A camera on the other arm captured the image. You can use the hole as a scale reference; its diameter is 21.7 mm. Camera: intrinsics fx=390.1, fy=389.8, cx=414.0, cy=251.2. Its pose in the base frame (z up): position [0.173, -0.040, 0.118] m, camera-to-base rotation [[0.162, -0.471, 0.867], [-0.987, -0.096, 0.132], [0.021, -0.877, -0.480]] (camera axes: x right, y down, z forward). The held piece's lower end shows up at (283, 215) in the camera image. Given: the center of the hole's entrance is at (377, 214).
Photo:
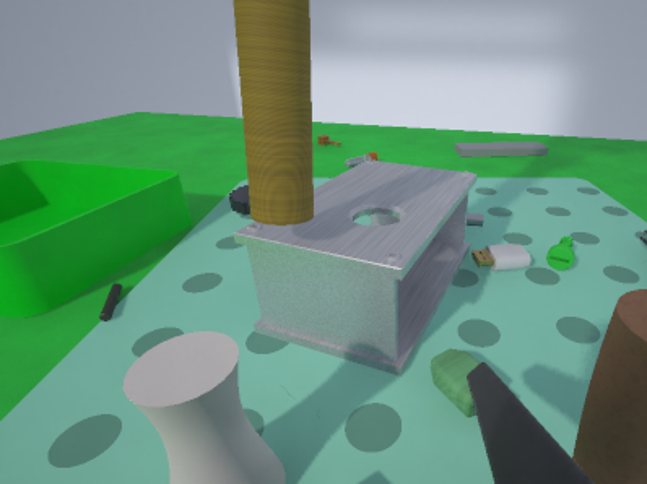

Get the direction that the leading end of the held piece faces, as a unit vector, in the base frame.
[-0.13, 0.04, -0.99]
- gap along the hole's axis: 11 mm

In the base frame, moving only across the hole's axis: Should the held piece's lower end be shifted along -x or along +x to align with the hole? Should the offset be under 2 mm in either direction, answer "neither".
+x

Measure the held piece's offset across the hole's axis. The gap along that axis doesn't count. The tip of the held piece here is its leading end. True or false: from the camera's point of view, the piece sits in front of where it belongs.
True

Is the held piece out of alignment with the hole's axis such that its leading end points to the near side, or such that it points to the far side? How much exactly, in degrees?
near side, 6°

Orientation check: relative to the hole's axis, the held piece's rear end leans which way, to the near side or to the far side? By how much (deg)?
far side, 6°
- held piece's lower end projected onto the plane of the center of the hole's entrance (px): (287, 243)

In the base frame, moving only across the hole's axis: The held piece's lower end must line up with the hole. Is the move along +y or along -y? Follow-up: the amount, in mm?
-y, 26 mm

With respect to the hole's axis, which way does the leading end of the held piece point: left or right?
left

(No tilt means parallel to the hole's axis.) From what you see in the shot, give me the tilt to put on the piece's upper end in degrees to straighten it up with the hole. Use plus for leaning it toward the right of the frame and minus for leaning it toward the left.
-5°

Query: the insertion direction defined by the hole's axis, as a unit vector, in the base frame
[0.00, 0.00, -1.00]
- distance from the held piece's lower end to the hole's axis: 43 mm
